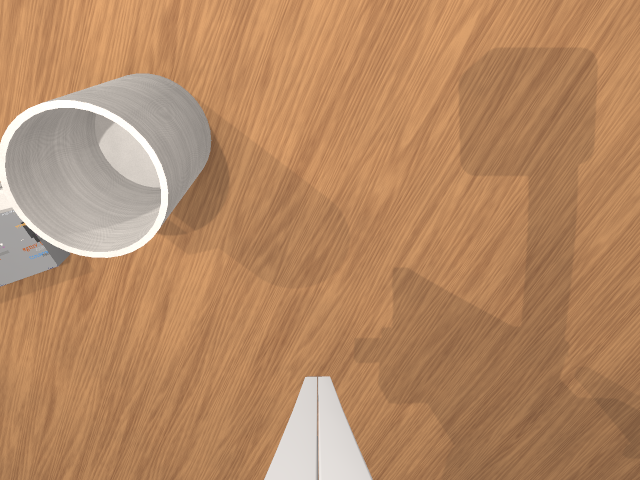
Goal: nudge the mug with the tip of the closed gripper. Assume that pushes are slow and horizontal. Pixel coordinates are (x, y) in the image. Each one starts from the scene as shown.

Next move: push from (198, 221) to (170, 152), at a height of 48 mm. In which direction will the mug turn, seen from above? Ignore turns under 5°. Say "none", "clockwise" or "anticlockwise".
anticlockwise

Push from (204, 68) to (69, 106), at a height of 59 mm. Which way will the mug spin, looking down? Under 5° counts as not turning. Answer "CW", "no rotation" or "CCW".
CCW

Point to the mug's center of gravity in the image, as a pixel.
(119, 155)
